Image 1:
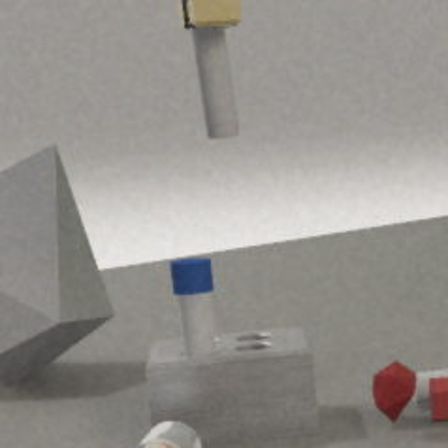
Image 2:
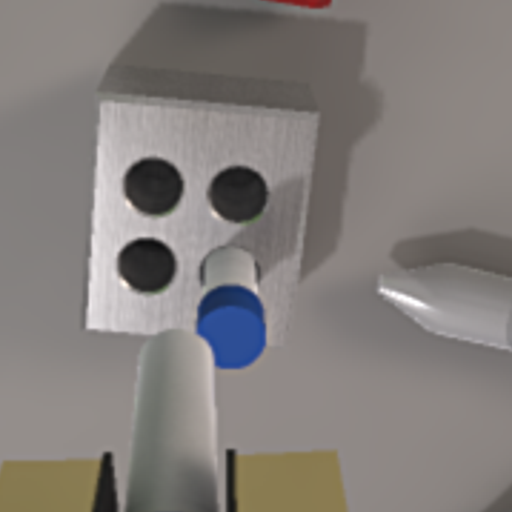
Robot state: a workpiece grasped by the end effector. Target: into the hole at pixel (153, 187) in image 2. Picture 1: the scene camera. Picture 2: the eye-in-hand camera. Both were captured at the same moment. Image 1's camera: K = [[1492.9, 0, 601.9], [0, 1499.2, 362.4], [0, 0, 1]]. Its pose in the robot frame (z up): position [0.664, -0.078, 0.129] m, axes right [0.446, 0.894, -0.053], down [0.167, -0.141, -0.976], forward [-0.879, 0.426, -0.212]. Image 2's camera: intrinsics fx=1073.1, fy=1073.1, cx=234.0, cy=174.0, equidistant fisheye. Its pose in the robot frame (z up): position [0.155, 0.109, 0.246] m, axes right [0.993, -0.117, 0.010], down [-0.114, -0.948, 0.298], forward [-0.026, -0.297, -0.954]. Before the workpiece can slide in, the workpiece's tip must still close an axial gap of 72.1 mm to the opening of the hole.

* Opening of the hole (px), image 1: (252, 337)
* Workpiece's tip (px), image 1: (223, 136)
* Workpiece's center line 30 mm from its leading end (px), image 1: (210, 48)
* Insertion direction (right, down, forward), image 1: [0.05, 0.98, 0.21]
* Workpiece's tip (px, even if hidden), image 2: (176, 358)
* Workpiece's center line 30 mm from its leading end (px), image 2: (172, 476)
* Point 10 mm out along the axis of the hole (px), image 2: (150, 202)
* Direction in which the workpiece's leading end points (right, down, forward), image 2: [-0.03, -0.34, 0.94]
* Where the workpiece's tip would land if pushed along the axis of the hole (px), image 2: (190, 203)
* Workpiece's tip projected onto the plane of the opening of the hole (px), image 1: (245, 341)
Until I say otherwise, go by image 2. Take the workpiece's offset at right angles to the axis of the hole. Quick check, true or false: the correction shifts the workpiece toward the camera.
True
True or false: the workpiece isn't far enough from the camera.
False
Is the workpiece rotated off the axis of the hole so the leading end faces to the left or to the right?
Left
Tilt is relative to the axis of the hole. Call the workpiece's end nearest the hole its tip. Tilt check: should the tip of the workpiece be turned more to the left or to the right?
right
